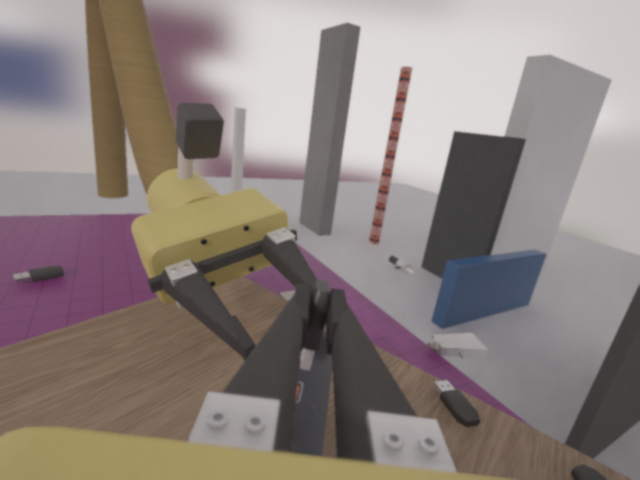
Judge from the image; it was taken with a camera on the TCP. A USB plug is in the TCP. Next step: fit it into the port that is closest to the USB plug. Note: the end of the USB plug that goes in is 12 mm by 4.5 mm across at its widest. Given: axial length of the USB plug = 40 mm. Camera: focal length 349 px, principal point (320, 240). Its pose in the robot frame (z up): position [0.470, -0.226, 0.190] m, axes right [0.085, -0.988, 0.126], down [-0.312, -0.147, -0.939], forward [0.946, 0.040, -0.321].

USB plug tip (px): (305, 361)
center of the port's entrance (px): (295, 391)
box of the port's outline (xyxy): [287, 381, 302, 401]
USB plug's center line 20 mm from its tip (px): (313, 324)
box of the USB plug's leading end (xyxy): [300, 353, 310, 370]
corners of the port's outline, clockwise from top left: (292, 381), (302, 383), (298, 401), (287, 399)
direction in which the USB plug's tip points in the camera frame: [-0.20, 0.94, 0.27]
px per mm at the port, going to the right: 2.0
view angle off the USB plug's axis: 55°
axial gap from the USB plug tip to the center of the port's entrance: 22 mm
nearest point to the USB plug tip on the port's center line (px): (299, 355)
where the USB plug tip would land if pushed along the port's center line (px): (300, 398)

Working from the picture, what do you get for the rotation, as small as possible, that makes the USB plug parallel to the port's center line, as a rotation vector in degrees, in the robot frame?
[-4, -3, 0]

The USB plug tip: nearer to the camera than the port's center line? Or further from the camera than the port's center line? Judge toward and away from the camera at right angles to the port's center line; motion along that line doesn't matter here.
nearer

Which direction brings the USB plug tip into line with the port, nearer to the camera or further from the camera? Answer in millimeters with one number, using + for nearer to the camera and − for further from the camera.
-4

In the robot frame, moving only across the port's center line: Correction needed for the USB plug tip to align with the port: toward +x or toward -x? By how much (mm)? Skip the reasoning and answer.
+x, 4 mm

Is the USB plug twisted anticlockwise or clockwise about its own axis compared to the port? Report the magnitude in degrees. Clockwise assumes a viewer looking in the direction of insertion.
anticlockwise, 6°

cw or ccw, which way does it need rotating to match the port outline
cw

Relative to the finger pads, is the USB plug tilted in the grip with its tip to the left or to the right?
left

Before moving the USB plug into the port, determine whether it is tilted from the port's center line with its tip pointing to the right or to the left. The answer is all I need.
left

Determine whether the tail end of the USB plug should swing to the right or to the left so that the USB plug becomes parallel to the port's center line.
left

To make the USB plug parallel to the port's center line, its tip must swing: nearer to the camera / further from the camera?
further

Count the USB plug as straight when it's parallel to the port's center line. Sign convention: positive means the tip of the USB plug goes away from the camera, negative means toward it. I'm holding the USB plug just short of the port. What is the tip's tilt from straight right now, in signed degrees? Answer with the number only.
-3
